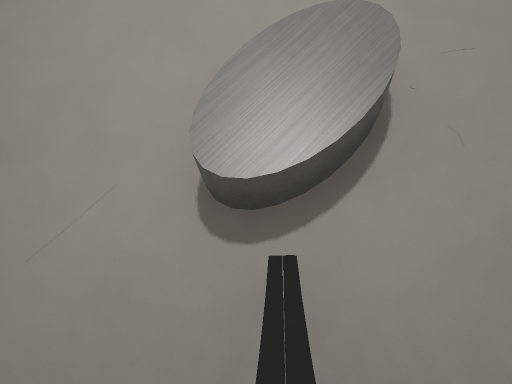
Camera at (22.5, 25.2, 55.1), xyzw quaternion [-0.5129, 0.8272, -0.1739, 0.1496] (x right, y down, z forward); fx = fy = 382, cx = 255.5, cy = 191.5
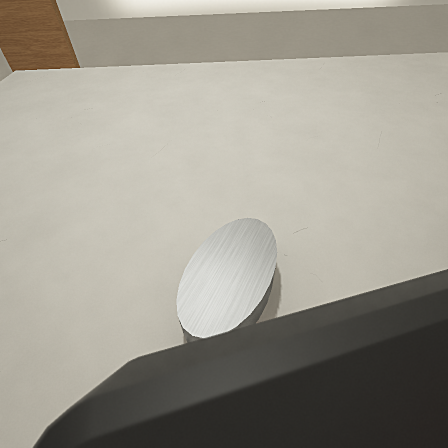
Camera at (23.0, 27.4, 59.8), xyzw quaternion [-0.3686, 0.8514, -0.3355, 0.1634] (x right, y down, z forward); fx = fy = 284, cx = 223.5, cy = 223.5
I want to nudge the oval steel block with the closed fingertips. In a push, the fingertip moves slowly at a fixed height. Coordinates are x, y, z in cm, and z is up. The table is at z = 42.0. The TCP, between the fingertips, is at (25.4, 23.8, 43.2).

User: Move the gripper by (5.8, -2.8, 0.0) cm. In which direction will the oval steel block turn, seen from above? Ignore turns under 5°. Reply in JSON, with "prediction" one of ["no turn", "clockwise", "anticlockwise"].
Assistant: {"prediction": "clockwise"}

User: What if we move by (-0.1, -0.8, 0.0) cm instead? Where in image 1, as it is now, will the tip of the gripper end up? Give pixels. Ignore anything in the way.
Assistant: (307, 260)

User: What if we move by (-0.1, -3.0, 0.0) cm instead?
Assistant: (367, 230)

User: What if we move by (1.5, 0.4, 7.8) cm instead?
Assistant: (207, 55)
